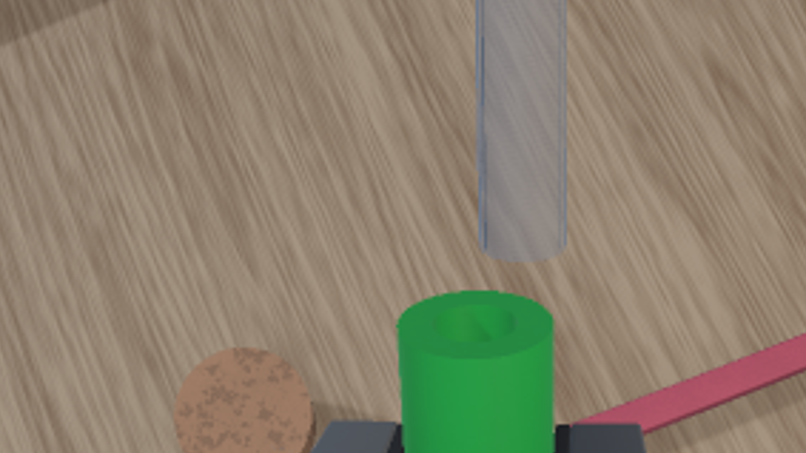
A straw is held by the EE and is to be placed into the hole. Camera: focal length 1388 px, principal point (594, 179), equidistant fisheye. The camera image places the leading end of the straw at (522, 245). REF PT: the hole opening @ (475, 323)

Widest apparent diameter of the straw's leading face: 86 px
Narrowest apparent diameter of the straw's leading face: 33 px
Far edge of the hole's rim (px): (475, 304)
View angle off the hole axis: 64 degrees
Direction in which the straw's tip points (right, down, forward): [-0.01, 0.94, 0.34]
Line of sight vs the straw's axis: 67 degrees
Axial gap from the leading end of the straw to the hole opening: 11.4 mm
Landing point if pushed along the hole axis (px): (524, 355)
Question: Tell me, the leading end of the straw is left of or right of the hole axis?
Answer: Right
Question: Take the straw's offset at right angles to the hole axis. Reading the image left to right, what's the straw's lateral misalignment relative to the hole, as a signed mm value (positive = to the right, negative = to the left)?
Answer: +4.7 mm
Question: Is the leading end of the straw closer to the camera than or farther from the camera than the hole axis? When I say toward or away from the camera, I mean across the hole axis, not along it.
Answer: Closer
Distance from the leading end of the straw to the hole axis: 8.7 mm
